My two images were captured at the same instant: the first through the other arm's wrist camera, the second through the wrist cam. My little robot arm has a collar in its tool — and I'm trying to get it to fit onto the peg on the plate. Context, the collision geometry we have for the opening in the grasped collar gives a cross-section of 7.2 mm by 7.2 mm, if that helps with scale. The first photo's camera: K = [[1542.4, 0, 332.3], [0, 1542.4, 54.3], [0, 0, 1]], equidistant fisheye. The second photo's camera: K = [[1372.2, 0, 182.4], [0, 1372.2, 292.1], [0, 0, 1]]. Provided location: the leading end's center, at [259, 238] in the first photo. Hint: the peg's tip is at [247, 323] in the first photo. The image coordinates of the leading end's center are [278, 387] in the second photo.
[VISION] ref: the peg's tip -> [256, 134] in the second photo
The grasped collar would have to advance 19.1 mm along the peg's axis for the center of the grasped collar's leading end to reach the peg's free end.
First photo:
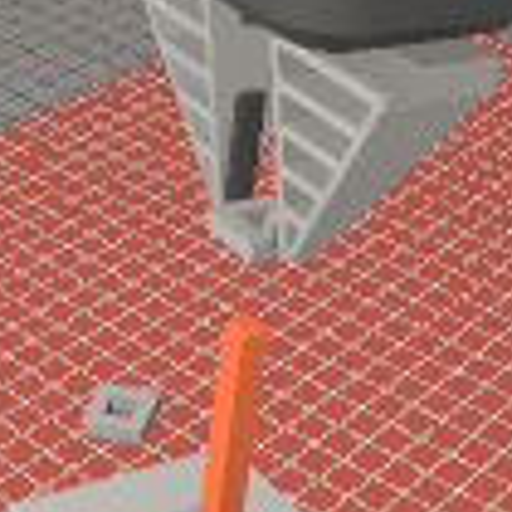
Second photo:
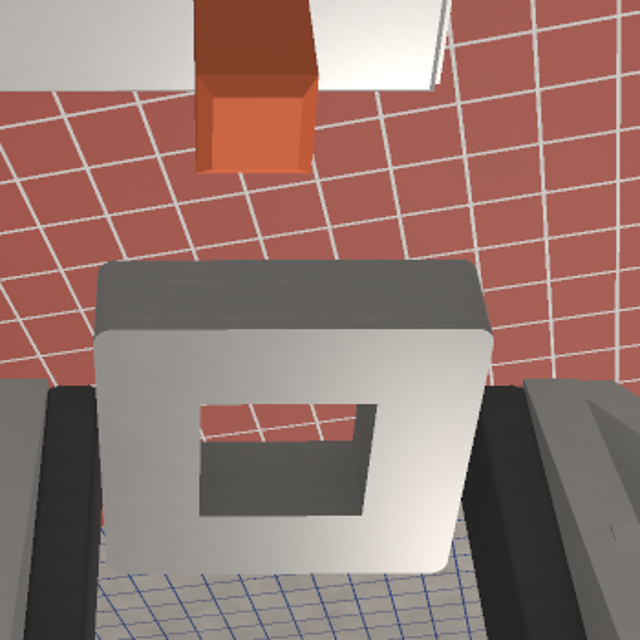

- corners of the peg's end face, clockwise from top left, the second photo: [213, 97], [302, 97], [297, 169], [211, 169]
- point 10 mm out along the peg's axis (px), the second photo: [264, 253]
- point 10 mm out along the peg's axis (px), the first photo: [253, 279]
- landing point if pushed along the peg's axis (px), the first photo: [247, 323]
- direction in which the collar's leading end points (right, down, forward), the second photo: [-0.01, -0.67, 0.74]
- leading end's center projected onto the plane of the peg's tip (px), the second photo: [260, 135]
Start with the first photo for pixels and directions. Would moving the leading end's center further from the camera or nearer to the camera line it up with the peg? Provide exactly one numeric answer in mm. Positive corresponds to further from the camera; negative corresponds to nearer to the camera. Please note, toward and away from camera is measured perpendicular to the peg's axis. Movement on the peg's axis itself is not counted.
0
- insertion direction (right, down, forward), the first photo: [-0.14, 0.92, 0.35]
